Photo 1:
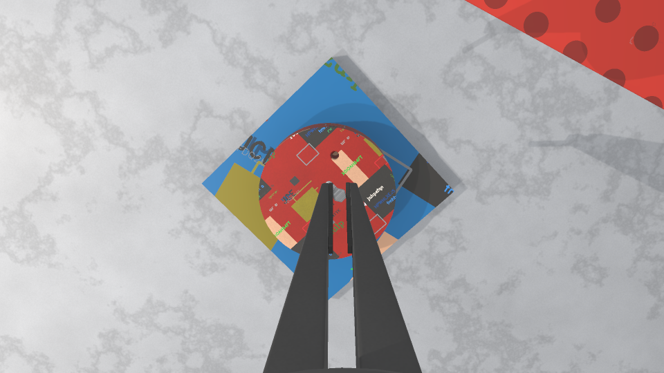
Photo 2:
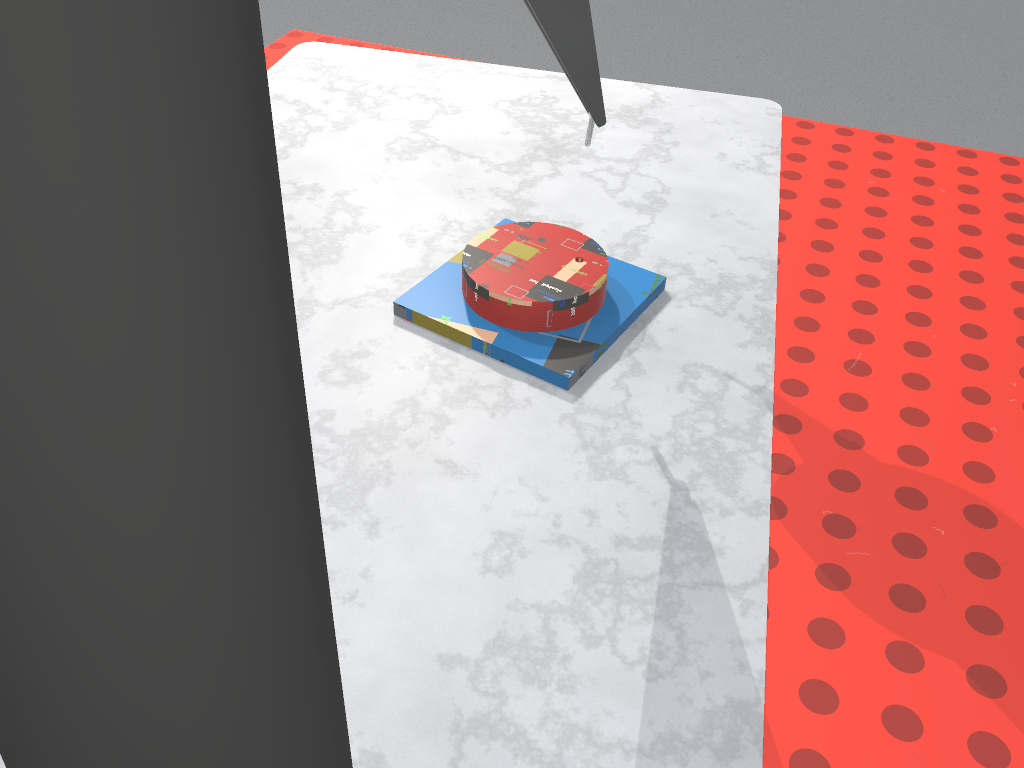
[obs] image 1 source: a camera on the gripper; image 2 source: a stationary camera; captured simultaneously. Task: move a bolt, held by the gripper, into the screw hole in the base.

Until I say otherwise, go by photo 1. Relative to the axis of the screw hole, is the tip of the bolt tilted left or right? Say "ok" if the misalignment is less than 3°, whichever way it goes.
Left
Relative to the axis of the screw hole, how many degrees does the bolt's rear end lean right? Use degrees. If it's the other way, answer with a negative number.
13.6
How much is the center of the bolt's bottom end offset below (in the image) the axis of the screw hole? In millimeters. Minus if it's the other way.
1.0
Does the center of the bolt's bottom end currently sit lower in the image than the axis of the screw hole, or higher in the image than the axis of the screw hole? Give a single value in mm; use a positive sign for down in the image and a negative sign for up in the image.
1.0
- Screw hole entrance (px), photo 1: (335, 155)
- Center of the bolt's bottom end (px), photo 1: (328, 184)
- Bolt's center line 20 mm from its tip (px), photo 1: (340, 195)
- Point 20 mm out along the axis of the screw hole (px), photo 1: (334, 162)
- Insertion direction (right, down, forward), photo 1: [0.01, -0.23, 0.97]
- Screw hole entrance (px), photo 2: (579, 259)
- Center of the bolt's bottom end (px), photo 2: (587, 144)
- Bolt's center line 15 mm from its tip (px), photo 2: (592, 119)
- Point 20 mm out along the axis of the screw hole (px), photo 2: (582, 226)
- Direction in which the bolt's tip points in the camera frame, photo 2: [-0.10, 0.59, 0.80]
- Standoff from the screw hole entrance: 63.8 mm
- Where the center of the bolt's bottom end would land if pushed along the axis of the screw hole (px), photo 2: (576, 257)
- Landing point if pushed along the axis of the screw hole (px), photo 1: (330, 157)
